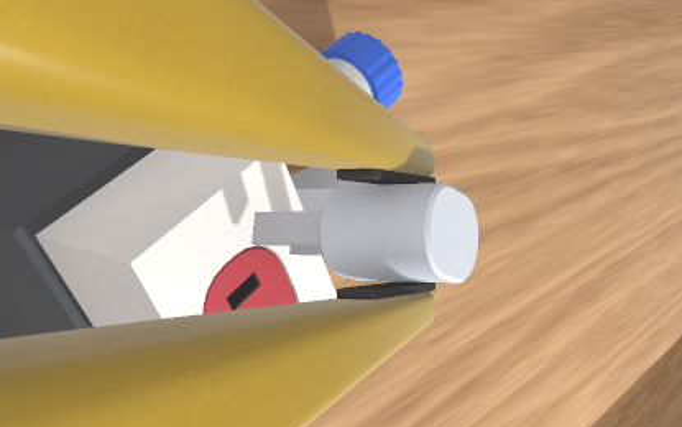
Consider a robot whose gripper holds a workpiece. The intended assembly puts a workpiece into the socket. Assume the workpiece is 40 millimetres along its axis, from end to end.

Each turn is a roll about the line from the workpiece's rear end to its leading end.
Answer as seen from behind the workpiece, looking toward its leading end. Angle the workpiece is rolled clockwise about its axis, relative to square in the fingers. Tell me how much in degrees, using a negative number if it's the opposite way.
10
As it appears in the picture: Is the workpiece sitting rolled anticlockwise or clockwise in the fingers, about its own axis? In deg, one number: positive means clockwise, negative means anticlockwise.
10
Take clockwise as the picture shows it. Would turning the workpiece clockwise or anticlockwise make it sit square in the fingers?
anticlockwise
